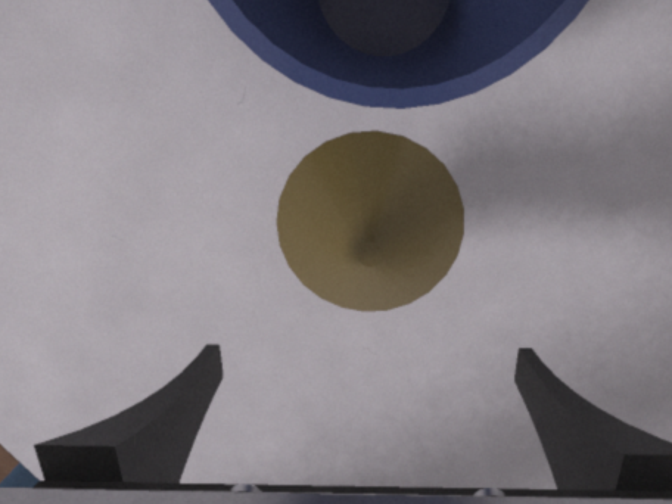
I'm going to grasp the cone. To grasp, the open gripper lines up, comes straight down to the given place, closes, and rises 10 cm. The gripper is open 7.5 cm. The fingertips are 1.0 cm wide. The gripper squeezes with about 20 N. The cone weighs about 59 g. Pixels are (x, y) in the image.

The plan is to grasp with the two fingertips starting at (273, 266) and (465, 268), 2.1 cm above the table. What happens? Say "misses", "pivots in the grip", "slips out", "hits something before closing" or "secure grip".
slips out
